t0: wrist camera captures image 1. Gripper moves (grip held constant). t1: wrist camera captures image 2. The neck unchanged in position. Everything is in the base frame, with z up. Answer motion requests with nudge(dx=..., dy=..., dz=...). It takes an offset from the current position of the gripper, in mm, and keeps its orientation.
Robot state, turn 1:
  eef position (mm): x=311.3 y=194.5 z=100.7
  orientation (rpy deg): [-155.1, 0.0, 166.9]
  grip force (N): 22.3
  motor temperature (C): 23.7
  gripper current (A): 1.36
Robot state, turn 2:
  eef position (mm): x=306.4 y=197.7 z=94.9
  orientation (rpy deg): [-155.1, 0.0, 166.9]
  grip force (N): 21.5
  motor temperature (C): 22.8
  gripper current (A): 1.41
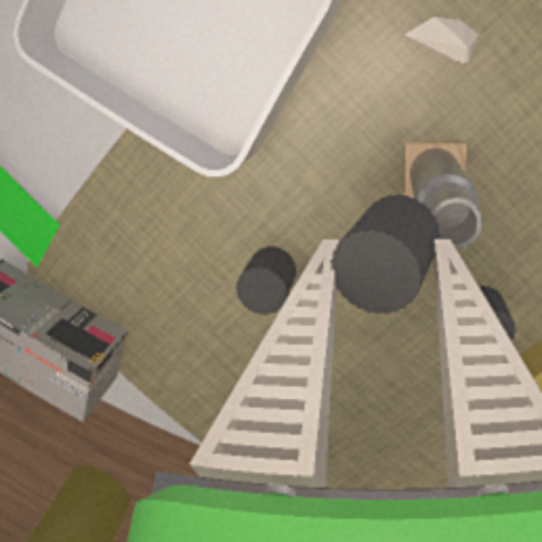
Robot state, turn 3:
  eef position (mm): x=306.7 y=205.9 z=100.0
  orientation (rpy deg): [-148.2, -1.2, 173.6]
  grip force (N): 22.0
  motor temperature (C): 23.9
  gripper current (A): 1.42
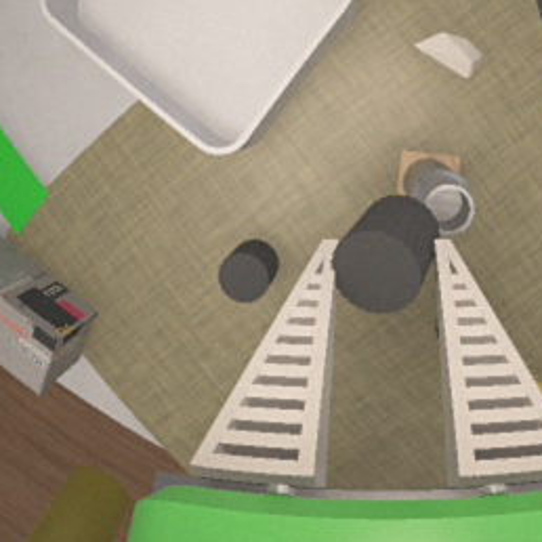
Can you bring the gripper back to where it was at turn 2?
nudge(dx=-0.3, dy=-8.2, dz=-5.1)
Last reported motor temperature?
23.9 C
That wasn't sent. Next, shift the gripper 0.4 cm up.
nudge(dx=0.0, dy=0.0, dz=4.0)
